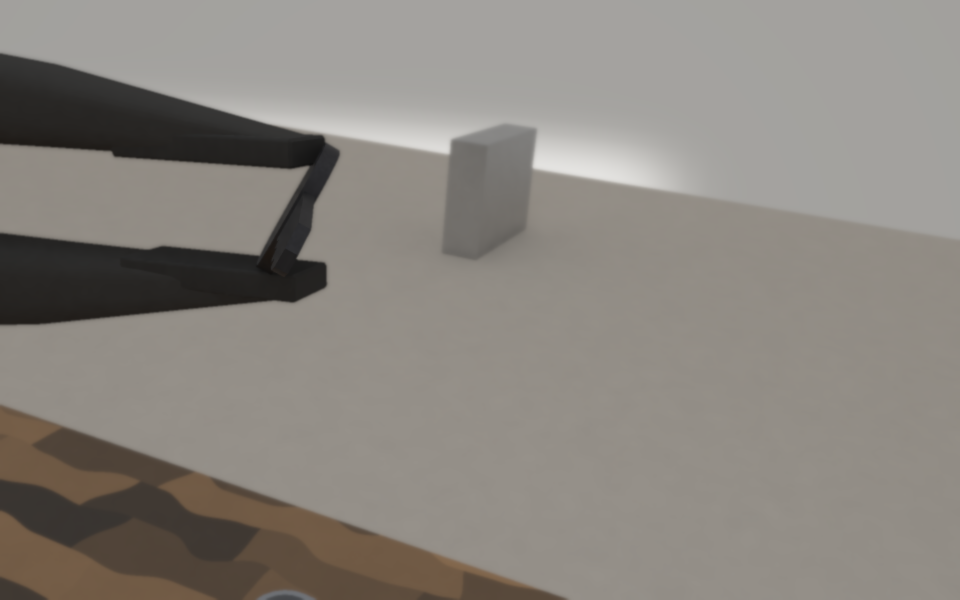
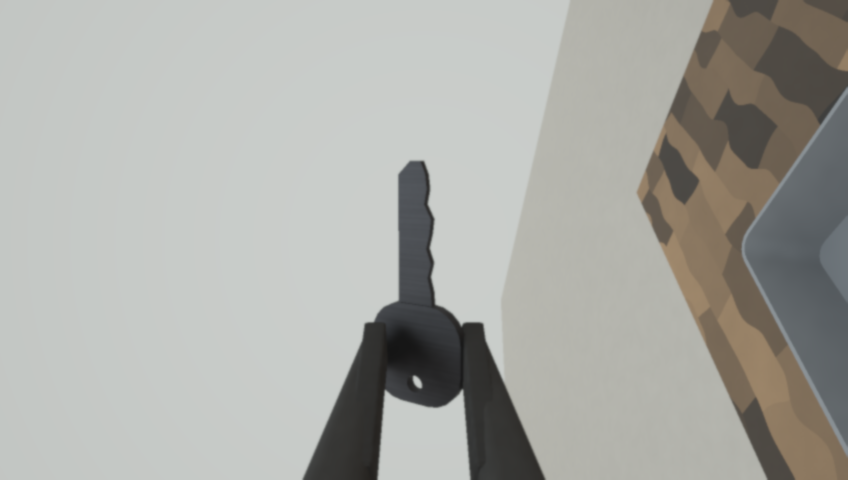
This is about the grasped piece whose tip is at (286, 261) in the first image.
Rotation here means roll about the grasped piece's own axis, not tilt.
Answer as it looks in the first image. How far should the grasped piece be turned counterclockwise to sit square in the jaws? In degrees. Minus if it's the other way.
30
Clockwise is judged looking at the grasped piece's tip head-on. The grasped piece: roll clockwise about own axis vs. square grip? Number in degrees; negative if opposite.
30
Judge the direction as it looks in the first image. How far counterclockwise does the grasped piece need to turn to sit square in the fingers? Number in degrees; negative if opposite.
30
